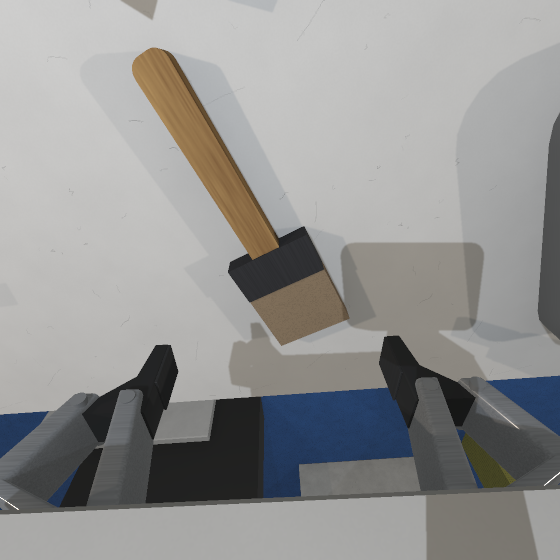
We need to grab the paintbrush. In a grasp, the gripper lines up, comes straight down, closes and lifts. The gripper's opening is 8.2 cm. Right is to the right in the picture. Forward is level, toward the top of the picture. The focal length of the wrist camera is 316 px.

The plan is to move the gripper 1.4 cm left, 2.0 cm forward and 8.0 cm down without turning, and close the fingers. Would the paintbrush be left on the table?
No.

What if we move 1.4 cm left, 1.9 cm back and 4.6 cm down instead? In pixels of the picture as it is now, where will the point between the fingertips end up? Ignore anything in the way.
(250, 317)

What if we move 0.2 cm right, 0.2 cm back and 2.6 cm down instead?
(281, 316)

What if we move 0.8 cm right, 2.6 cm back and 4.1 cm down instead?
(291, 332)

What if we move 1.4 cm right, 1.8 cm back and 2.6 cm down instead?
(305, 340)

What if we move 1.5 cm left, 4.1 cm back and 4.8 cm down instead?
(251, 345)

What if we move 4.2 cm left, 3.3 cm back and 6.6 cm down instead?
(208, 315)

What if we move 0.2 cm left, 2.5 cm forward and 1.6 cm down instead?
(271, 279)
